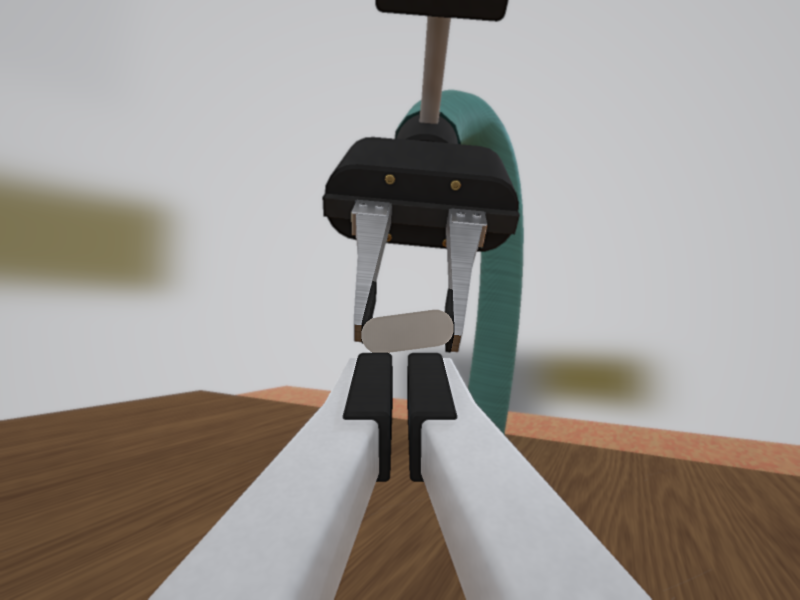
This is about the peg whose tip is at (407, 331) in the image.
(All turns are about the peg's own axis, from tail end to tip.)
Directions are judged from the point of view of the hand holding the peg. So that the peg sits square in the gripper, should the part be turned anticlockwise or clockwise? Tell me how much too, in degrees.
anticlockwise, 13°
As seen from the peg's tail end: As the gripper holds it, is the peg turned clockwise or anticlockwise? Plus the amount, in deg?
clockwise, 13°
